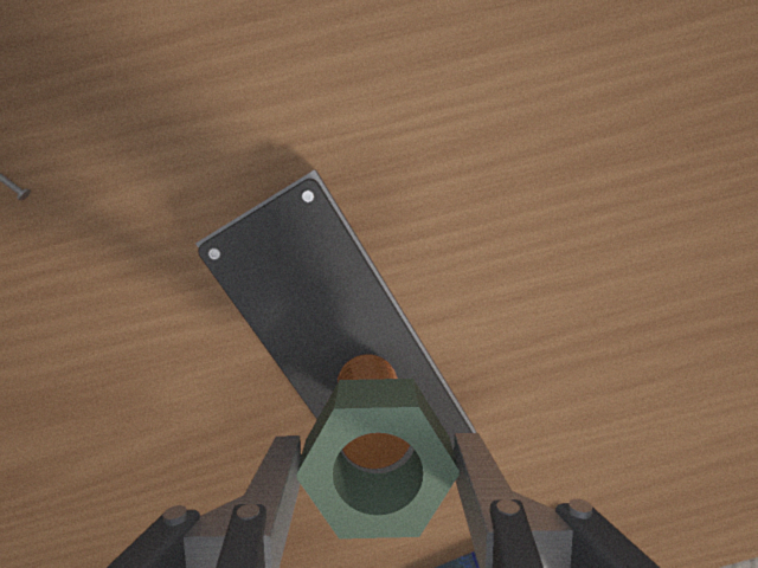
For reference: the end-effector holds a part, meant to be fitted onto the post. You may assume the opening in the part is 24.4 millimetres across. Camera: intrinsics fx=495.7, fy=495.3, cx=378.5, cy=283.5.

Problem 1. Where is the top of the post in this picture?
(376, 438)
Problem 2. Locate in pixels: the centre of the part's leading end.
(377, 437)
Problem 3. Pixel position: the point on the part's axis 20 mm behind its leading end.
(377, 473)
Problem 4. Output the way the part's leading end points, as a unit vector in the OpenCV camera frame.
[-0.01, -0.19, 0.98]
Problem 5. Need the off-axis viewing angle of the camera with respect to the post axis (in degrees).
32°
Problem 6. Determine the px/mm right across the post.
3.2
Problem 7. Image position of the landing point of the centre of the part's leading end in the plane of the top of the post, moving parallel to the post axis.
(376, 431)
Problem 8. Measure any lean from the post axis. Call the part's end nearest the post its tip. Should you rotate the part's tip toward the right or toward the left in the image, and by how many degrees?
Toward the left, 4°
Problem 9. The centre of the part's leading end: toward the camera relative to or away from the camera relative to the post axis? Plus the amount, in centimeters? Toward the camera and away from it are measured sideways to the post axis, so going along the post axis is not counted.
Toward, 0.2 cm
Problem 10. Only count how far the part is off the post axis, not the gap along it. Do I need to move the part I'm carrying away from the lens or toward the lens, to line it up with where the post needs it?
I need to move it away from the lens.
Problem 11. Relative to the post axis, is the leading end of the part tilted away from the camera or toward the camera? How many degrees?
Away, 4°
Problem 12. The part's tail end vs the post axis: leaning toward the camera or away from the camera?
Toward
